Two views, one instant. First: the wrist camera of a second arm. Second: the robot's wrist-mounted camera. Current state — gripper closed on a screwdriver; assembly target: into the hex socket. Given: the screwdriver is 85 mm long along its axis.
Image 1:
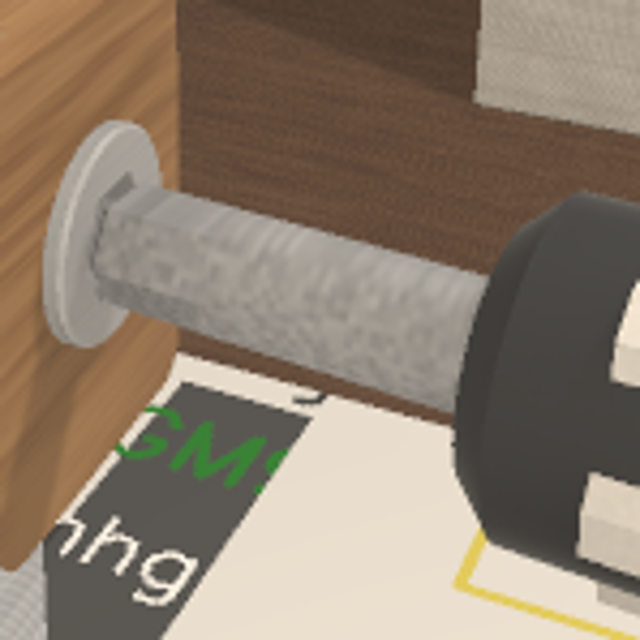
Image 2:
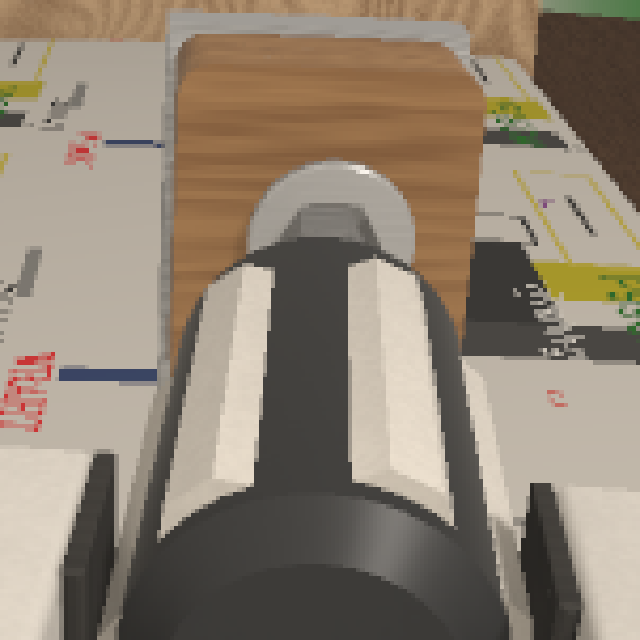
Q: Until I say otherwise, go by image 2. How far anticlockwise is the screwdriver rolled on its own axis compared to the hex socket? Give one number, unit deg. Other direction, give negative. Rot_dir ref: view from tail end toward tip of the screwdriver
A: -1
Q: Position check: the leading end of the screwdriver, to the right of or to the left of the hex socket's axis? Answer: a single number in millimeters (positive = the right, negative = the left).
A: -1.1
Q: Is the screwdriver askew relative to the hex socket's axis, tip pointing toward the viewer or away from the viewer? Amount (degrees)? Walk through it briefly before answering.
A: Tip at (322, 243)
50 mm back along its center line: (318, 446)
If it were straight, that would be at (385, 452)
The difference has a component of 23.3 px toward the viewer
At about 11.15 px/mm, that's 23.3 / 11.15 = 2.1 mm
Its tail end leans asin(2.1 / 50) = 2° that way, so its tip points away from the viewer
So: away, 2°
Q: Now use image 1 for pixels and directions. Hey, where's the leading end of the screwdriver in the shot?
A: (119, 241)
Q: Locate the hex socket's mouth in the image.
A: (115, 236)
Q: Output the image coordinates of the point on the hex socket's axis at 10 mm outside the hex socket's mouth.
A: (230, 262)
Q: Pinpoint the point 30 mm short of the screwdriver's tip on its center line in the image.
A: (477, 347)
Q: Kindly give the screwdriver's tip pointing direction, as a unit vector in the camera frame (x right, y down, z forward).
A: [-0.86, -0.19, 0.47]
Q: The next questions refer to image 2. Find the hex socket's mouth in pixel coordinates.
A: (333, 244)
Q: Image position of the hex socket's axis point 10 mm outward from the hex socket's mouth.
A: (343, 277)
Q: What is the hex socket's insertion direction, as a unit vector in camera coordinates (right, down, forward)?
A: [-0.07, -0.52, 0.85]
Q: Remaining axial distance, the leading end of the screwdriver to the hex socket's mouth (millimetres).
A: 1.0 mm
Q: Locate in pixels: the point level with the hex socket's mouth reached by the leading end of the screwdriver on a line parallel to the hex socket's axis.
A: (321, 240)
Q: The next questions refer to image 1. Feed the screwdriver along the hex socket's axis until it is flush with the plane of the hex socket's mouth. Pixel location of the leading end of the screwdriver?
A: (107, 238)
